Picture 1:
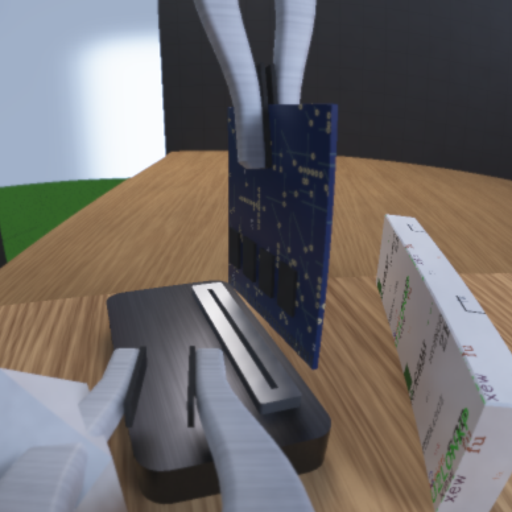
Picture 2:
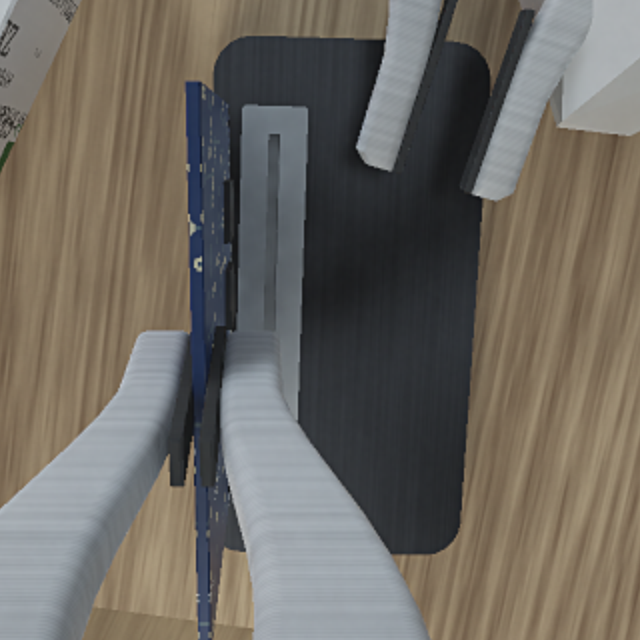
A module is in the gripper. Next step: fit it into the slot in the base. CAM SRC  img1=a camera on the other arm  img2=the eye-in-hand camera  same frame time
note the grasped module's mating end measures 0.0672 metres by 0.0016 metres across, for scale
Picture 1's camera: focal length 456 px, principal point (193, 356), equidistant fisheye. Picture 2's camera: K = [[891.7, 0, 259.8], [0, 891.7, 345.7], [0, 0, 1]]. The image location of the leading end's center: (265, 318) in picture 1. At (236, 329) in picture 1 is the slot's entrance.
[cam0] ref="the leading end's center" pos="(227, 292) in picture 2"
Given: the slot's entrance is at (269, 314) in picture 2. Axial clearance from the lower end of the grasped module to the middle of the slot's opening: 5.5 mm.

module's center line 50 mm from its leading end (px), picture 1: (270, 161)
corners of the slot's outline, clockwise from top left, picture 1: (207, 290), (212, 289), (277, 386), (270, 387)
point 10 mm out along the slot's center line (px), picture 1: (237, 302)
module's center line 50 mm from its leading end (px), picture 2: (209, 355)
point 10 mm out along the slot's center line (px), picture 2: (270, 321)
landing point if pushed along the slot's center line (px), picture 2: (227, 288)
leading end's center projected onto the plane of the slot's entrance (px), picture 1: (264, 332)
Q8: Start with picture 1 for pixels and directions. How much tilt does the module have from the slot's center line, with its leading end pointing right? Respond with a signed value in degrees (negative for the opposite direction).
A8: 0
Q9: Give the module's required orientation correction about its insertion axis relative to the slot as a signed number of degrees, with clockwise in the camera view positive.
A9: 2°
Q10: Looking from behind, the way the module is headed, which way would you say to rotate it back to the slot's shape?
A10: Clockwise.
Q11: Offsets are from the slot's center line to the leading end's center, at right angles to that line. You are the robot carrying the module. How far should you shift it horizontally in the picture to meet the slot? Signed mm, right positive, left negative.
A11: -9.2 mm
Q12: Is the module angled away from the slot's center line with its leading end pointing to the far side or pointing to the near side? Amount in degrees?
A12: near side, 3°
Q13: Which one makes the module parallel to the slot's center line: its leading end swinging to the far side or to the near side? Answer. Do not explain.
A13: far side
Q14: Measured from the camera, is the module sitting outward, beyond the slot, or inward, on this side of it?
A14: Inward
